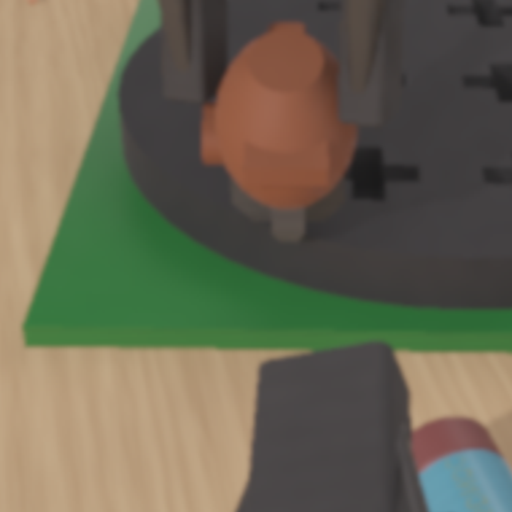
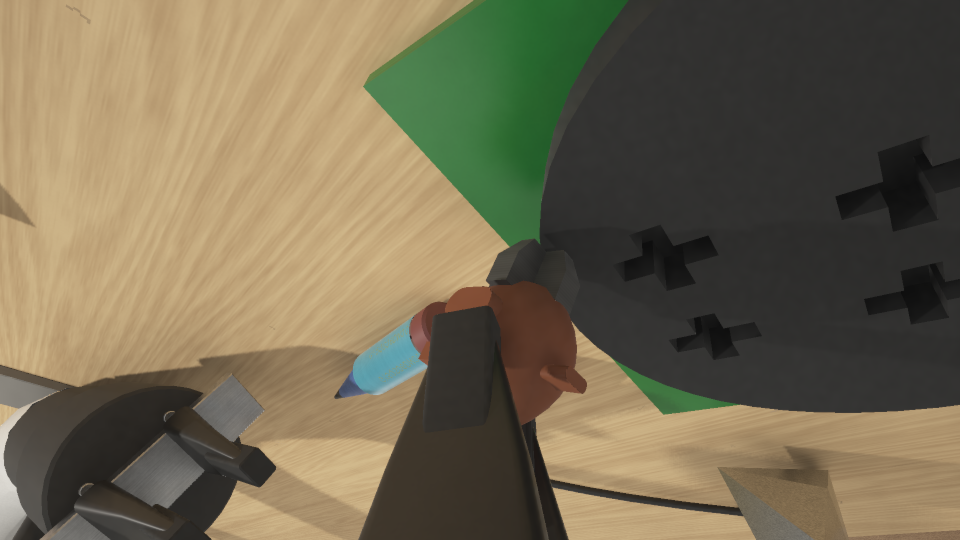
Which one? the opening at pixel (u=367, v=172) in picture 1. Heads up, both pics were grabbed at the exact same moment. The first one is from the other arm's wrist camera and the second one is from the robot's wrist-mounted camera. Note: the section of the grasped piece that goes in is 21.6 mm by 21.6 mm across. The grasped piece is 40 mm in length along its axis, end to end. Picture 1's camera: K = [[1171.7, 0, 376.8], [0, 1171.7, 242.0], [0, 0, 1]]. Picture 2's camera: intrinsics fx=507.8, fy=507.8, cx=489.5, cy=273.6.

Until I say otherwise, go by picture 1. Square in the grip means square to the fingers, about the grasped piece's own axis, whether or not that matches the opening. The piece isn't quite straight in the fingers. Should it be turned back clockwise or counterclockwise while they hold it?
It should be turned back clockwise, 20 degrees.
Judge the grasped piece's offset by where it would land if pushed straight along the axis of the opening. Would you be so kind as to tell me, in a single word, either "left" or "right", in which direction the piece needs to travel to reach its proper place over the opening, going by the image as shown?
right
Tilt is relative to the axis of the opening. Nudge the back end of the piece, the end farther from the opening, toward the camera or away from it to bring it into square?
Away from it
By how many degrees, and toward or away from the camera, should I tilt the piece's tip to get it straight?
17 degrees, toward the camera.
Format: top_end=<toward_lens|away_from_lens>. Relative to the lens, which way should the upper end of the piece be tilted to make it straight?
top_end=away_from_lens
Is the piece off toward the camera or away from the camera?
toward the camera
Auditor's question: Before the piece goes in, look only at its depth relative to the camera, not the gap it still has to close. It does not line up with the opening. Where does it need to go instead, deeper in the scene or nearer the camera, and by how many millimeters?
Deeper in the scene, 23.0 mm
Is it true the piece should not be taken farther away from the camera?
No
